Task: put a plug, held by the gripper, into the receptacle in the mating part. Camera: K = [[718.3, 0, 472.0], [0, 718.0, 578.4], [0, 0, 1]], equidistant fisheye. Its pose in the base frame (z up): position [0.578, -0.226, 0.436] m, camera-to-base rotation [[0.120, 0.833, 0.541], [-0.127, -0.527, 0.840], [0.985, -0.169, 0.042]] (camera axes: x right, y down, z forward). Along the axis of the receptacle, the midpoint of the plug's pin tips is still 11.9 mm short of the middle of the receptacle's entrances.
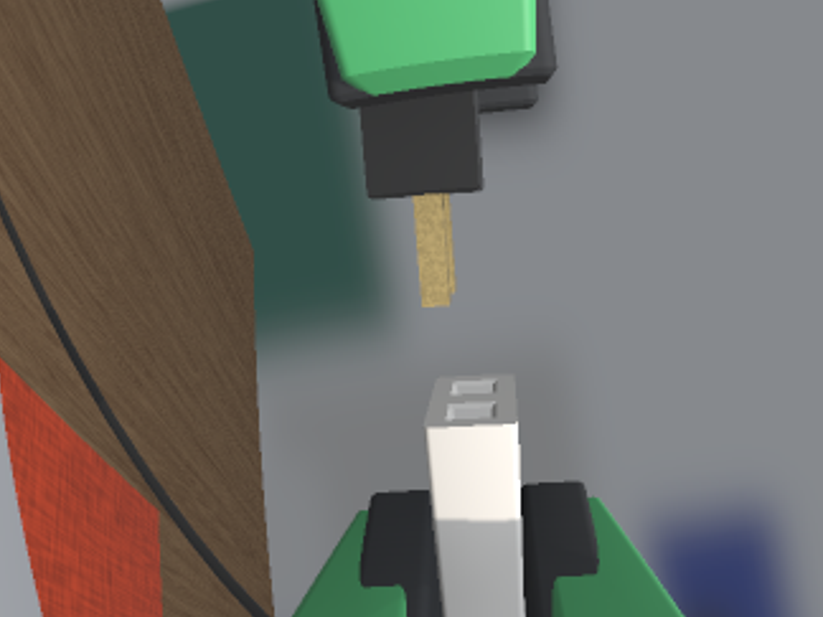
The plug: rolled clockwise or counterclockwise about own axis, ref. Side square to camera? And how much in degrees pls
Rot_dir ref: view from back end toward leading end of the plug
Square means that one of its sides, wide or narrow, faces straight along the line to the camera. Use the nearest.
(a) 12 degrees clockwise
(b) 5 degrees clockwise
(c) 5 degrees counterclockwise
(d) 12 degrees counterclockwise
b
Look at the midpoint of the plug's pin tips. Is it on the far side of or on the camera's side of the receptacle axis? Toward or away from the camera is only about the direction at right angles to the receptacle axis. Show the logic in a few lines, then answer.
Leading end at (440, 298), receptacle at (473, 398)
Gap along the axis ≈ 11.9 mm
Pushed straight in, it lands at (449, 415)
Its miss has a component of 16.0 px towards the camera
Scale that way ≈ 3.11 px/mm
Offset = 16.0 / 3.11 = 5.1 mm
So: Camera's side
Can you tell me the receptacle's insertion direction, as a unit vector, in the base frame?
[1.00, 0.00, -0.06]
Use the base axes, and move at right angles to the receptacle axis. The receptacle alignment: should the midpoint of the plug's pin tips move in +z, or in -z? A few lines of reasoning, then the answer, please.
Move right ≈ 2.5 mm, along [0.06, -0.09, 0.99]
Move away from the camera ≈ 5.2 mm, along [0.01, 1.00, 0.09]
z: 2.5 × 0.99 + 5.2 × 0.09 = 2.9 mm
So: +z
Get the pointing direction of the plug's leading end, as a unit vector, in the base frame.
[1.00, -0.04, -0.06]
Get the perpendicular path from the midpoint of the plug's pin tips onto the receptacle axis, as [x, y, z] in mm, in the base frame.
[0.2, 4.9, 3.0]
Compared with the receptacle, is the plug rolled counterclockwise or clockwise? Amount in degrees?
0 degrees
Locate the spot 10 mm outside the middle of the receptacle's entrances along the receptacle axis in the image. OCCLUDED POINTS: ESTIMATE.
(466, 306)
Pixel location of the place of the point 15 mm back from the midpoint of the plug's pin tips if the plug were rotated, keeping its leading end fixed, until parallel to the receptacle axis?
(428, 140)
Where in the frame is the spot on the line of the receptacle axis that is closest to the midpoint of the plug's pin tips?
(465, 287)
